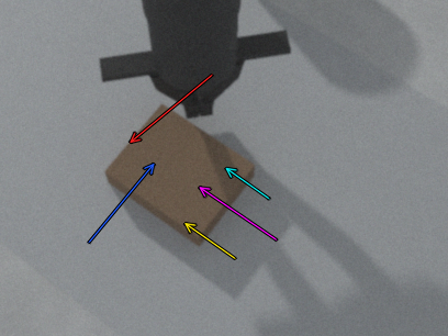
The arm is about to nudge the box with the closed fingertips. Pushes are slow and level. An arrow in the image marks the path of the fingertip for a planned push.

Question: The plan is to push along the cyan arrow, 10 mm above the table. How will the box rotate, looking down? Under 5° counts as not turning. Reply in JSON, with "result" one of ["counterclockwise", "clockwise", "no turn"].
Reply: {"result": "counterclockwise"}
